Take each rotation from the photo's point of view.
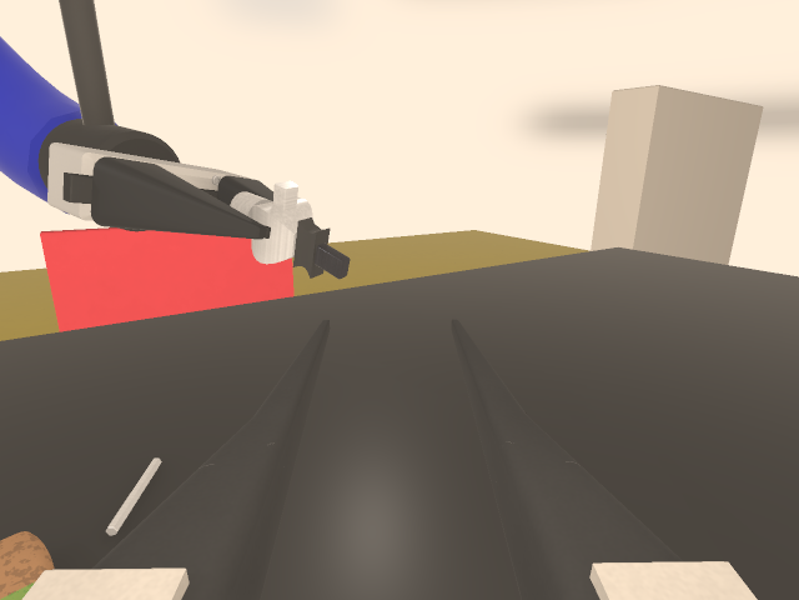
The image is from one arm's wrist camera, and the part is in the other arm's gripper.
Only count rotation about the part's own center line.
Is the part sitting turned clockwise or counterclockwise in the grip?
Counterclockwise
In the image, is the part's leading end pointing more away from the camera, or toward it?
Toward
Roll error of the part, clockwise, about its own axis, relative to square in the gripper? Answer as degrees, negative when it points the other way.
-16
